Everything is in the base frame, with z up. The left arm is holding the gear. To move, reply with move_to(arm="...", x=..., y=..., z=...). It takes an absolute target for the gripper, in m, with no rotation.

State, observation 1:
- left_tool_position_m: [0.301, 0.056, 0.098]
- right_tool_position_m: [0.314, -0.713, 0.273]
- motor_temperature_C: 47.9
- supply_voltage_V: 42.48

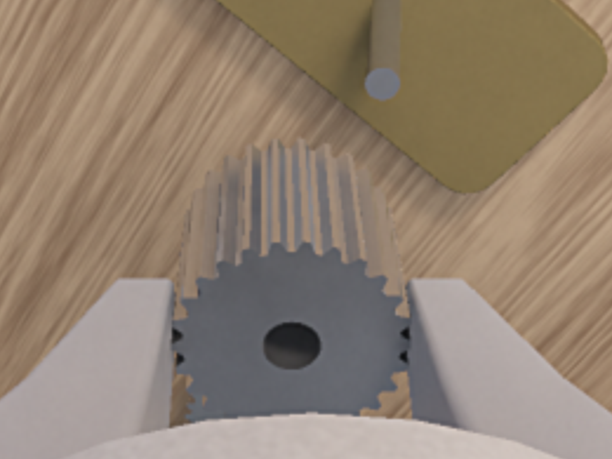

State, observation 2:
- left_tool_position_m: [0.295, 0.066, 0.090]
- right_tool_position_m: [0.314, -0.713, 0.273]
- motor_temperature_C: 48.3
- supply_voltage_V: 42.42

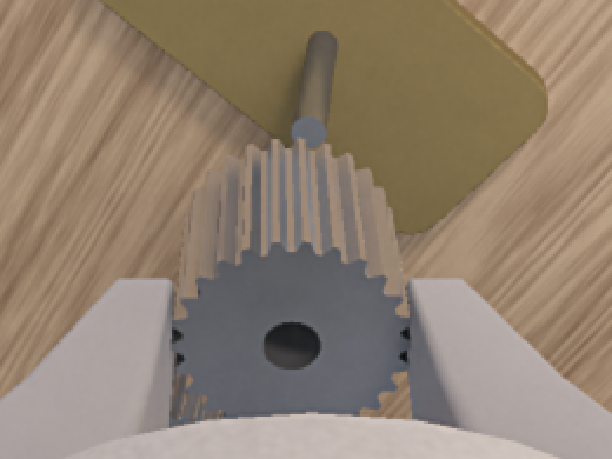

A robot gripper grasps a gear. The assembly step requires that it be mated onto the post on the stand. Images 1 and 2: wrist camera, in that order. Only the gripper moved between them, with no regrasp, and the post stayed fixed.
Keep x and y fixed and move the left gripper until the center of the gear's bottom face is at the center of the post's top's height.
move_to(arm="left", x=0.295, y=0.066, z=0.055)
